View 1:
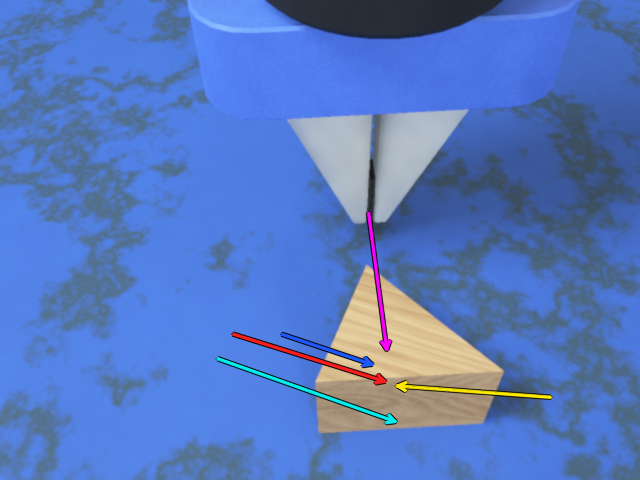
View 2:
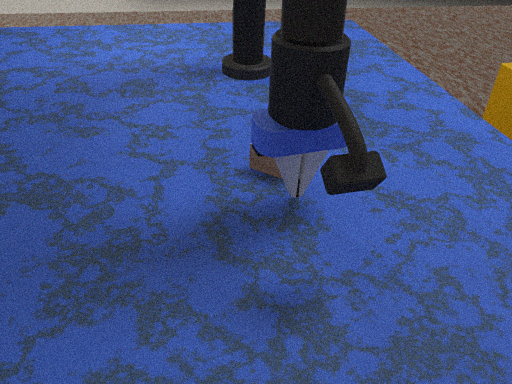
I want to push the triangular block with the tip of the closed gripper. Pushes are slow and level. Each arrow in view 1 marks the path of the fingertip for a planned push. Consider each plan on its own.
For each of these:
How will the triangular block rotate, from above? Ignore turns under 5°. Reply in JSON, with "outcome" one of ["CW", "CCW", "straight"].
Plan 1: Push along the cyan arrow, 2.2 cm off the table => {"outcome": "CCW"}
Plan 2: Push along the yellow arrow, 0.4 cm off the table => {"outcome": "CW"}
